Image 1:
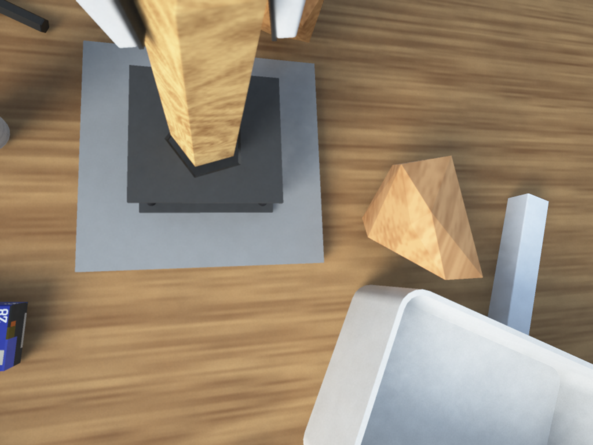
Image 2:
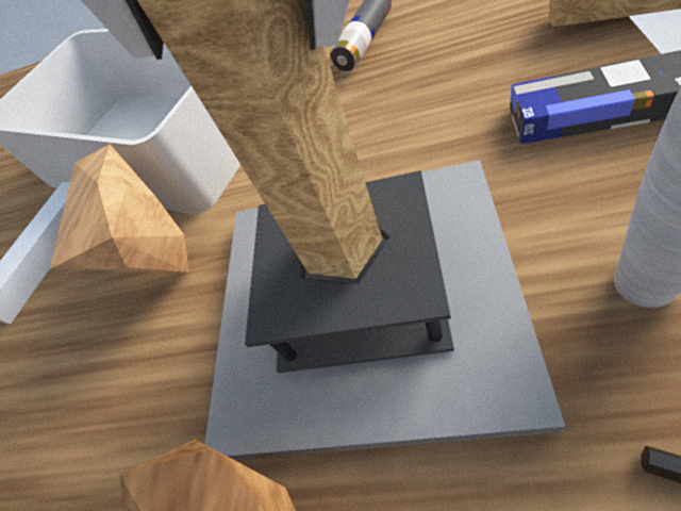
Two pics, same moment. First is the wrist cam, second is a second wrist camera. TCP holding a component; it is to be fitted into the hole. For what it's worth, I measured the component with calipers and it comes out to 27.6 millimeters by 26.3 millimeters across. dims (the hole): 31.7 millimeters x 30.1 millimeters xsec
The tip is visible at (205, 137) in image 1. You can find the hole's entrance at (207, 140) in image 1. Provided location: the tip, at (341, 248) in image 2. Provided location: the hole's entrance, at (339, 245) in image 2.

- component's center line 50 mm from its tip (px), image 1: (204, 78)
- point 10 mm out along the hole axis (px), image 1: (207, 131)
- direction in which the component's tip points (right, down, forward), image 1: [-0.24, 0.13, 0.96]
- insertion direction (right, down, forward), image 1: [-0.24, 0.13, 0.96]
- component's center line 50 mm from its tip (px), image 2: (291, 137)
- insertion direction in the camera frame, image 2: [0.26, 0.53, 0.80]
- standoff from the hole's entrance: 0.2 mm
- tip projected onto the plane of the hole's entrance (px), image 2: (342, 248)
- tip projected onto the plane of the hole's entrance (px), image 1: (205, 137)
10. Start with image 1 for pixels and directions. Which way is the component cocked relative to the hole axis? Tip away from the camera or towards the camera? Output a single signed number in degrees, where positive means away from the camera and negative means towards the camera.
0
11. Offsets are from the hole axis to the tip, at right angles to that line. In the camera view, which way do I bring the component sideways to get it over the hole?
To the right
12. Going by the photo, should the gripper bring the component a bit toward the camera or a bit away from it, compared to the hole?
A bit toward the camera, 1.4 mm.
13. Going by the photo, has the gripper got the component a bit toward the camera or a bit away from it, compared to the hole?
A bit away from the camera, 1.4 mm.
